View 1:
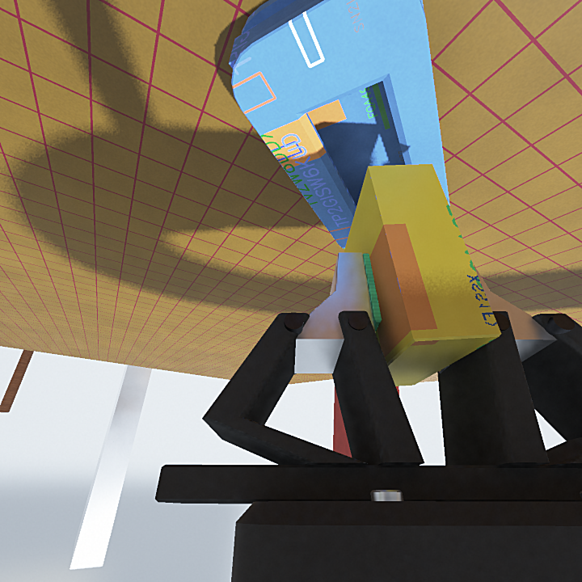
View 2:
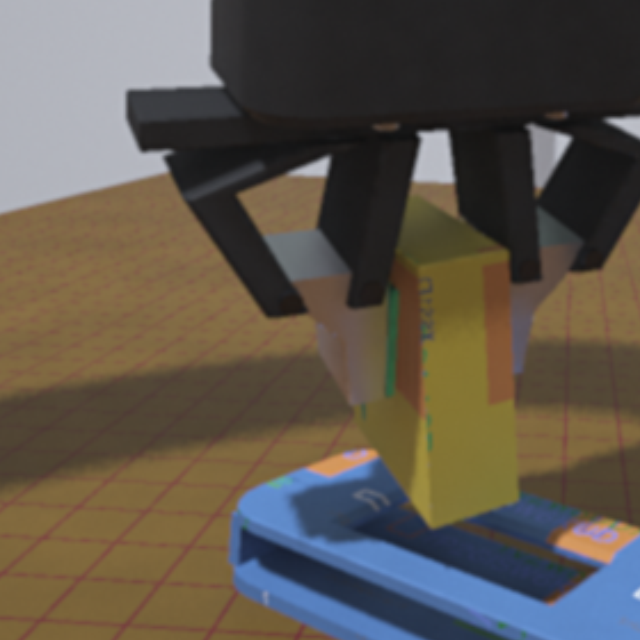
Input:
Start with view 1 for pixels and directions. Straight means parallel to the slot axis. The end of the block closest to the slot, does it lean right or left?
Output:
It leans left.
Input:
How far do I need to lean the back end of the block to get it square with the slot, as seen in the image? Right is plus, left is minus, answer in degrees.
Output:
-9.3°
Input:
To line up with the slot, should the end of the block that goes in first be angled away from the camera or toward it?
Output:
toward
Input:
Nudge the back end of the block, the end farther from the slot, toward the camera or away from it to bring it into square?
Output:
Away from it
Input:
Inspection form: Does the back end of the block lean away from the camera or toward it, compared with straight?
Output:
The back end leans 2.8° toward the camera.
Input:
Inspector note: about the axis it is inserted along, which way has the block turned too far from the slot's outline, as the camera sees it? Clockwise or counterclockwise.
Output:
clockwise
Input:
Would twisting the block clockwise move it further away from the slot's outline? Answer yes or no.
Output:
Yes
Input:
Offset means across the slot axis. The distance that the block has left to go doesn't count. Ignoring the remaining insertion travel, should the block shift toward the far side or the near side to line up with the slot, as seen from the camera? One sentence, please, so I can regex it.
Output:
It should shift toward the near side.
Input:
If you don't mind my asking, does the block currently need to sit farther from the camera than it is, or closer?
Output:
closer
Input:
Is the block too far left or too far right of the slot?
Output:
right
